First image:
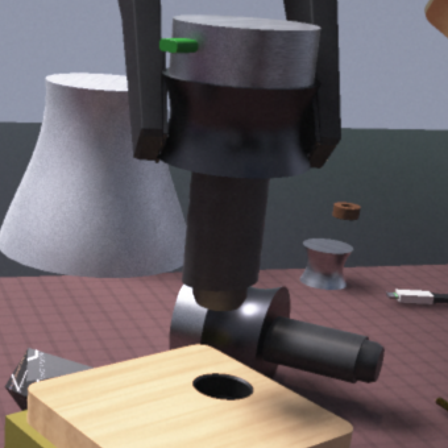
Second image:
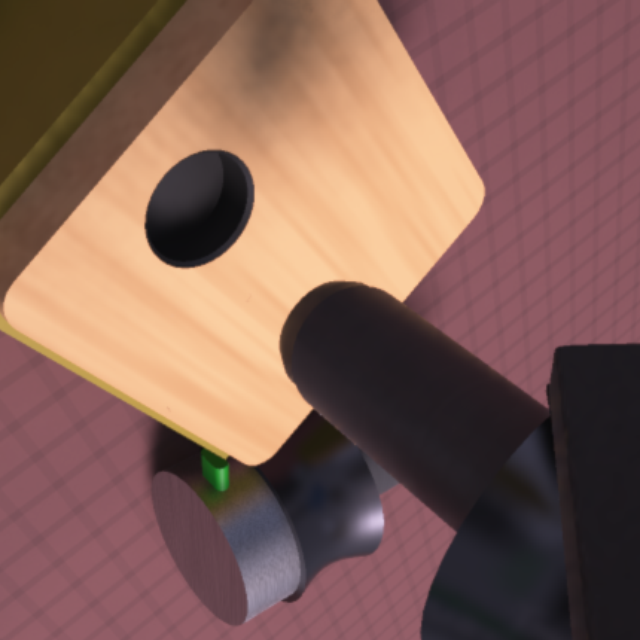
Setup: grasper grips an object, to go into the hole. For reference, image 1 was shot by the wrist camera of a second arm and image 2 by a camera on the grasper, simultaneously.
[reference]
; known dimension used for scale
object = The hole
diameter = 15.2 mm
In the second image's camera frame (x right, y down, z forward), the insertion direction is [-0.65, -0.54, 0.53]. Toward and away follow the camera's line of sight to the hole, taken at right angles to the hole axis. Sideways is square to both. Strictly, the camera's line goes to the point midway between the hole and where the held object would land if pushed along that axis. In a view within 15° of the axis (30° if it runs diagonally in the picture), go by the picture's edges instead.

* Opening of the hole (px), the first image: (222, 386)
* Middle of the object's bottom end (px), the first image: (218, 302)
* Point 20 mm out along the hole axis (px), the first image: (230, 316)
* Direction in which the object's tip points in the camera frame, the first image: [-0.06, 0.94, 0.34]
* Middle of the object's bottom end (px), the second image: (319, 325)
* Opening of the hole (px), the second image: (201, 210)
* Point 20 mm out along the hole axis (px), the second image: (296, 285)
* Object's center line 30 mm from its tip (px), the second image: (504, 472)
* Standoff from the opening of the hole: 23.9 mm
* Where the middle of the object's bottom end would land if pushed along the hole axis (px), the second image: (206, 234)
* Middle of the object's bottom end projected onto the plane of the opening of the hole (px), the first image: (209, 386)

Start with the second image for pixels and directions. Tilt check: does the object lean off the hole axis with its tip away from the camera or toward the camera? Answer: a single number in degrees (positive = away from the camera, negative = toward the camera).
-1

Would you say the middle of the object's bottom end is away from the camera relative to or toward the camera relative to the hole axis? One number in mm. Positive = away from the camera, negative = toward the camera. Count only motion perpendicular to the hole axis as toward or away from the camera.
3.1

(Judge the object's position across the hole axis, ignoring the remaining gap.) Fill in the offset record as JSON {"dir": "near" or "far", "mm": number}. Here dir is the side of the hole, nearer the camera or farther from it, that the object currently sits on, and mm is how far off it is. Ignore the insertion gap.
{"dir": "far", "mm": 3.1}

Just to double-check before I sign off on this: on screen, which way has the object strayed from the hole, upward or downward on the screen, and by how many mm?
Downward, 2.0 mm

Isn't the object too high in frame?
No

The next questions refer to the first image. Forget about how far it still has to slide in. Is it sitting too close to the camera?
Yes

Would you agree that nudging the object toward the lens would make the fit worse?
Yes
